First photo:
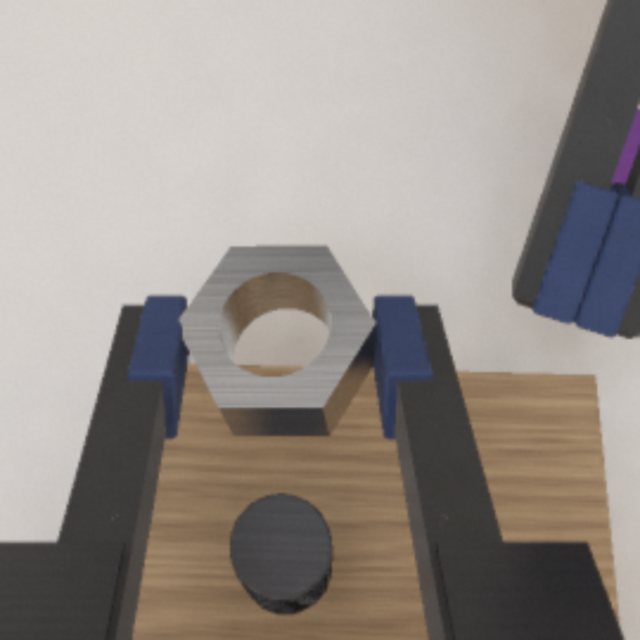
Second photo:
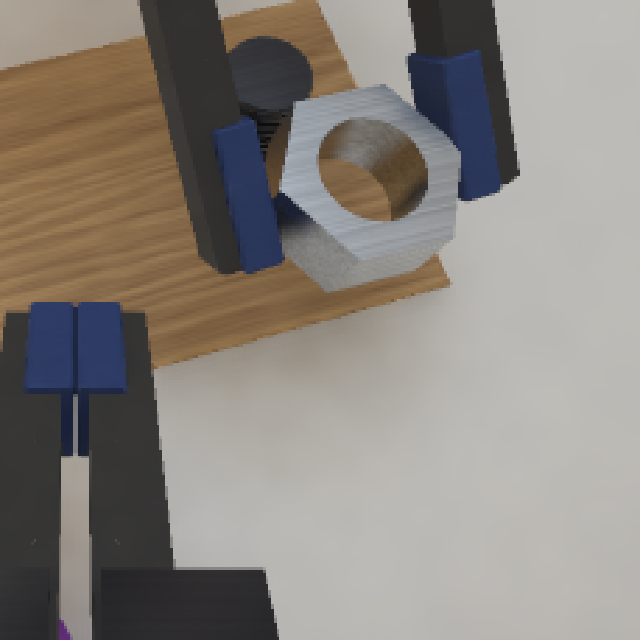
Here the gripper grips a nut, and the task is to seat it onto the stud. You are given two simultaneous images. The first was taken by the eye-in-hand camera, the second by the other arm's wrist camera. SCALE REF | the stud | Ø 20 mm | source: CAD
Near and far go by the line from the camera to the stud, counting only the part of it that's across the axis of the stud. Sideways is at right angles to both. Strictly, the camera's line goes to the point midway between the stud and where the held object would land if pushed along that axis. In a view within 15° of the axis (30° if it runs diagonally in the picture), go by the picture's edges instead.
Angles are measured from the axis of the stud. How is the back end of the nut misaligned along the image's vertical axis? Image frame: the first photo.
Tilted up
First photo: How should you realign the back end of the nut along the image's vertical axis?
Tilt it down
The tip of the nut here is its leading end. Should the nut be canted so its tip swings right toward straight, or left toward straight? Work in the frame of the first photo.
Left
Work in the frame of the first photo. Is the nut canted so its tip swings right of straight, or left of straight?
Right
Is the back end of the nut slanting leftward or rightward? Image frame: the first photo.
It slants leftward.
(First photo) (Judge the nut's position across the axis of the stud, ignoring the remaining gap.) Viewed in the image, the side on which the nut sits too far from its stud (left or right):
Right
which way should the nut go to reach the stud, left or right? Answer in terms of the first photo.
left
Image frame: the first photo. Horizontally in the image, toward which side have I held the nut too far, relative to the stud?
The right.
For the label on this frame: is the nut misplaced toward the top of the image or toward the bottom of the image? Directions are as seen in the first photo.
Top
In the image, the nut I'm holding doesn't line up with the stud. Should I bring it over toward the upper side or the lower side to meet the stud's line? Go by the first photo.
lower
